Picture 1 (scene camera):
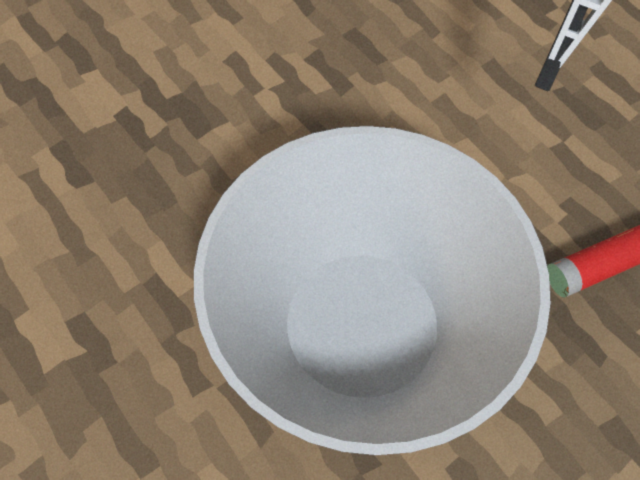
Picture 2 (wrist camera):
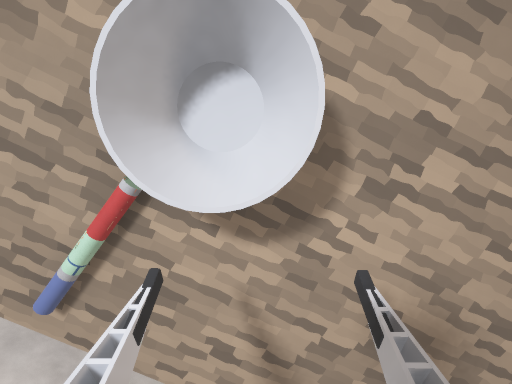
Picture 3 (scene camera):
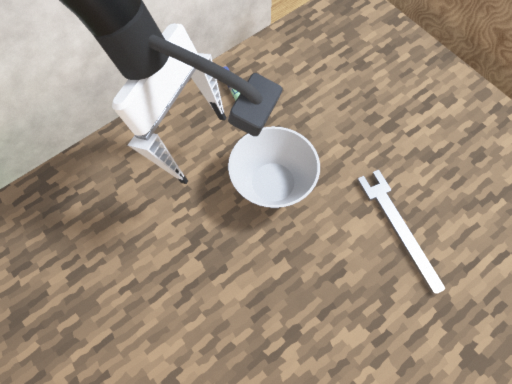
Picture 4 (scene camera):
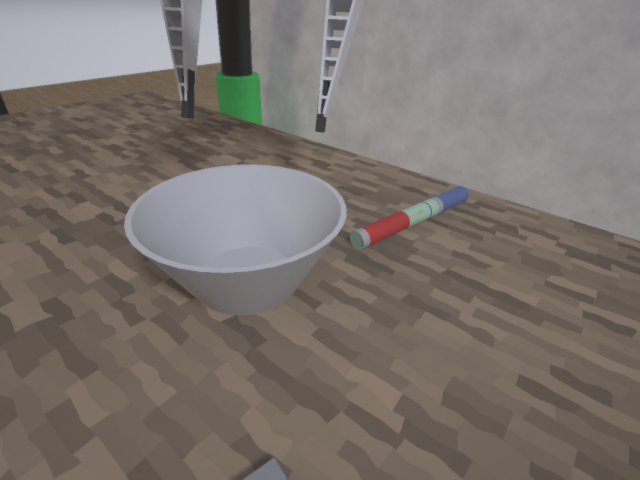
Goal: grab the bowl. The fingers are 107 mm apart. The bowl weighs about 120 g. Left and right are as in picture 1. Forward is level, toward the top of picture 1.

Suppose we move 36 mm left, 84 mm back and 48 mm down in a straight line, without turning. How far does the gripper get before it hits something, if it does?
About 42 mm
